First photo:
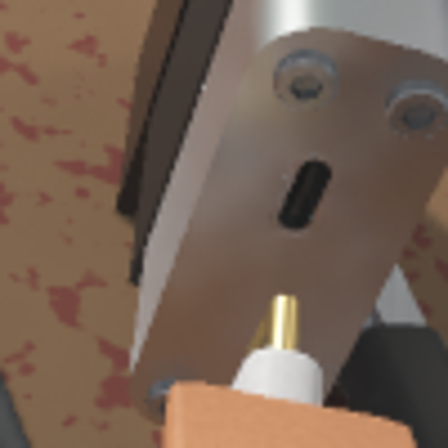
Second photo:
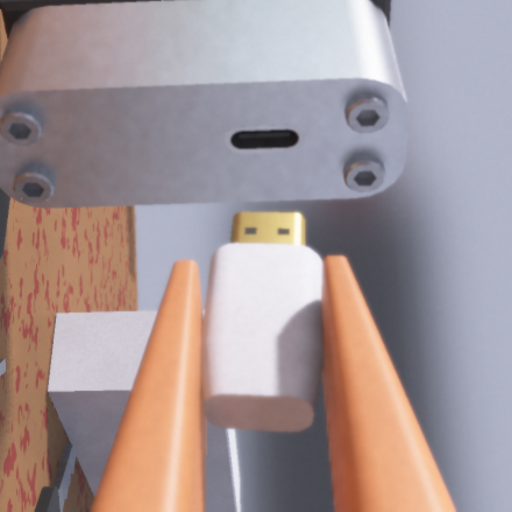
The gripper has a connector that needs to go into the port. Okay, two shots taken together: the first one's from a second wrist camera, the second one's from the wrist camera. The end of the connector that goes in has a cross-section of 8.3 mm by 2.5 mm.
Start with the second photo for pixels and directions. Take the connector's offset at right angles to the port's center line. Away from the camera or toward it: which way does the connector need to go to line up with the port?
away
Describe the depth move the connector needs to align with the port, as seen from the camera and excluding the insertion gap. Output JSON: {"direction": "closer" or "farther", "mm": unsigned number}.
{"direction": "farther", "mm": 2.7}
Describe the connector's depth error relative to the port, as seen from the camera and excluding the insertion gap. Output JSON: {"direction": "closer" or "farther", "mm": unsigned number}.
{"direction": "closer", "mm": 2.7}
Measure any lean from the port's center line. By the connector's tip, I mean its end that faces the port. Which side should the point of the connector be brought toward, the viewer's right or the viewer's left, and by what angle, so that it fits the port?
The viewer's left, 4°
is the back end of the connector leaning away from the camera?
no
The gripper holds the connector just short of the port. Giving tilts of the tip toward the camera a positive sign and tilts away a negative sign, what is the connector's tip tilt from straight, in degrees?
-2°
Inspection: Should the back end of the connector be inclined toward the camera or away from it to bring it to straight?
The back end should be inclined 2° away from the camera.
